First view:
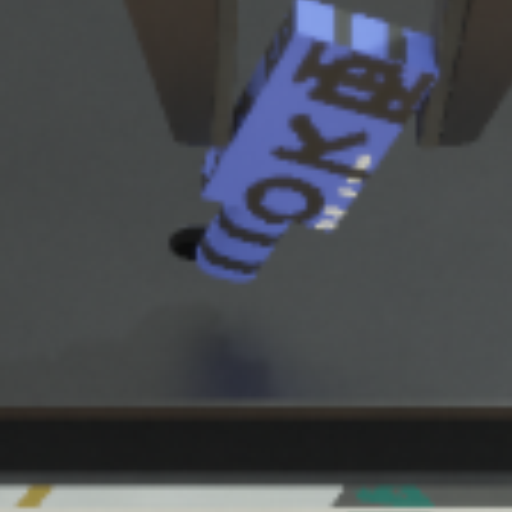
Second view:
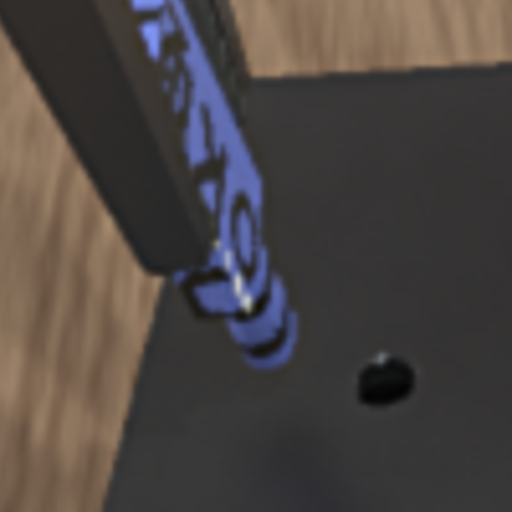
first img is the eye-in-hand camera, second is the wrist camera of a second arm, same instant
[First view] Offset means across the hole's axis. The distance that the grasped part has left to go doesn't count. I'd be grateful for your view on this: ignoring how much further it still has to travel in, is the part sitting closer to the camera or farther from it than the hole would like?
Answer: closer
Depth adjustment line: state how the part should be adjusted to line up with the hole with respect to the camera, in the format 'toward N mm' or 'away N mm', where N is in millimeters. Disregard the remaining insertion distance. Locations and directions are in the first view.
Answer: away 7.6 mm
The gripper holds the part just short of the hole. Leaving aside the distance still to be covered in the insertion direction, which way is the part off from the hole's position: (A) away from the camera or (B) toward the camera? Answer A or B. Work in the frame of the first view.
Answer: B
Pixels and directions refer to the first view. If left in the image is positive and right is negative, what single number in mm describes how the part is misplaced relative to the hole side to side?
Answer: -2.1 mm
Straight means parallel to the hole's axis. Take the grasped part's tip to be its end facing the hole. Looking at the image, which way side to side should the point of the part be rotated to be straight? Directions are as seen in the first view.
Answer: Right
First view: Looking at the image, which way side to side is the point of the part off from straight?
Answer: Left
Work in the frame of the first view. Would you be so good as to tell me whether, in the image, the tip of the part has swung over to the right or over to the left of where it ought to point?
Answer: It has swung 19° over to the left.
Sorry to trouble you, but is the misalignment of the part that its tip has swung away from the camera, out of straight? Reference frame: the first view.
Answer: Yes
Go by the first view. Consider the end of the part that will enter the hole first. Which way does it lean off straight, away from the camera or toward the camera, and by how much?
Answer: Away from the camera, 6°
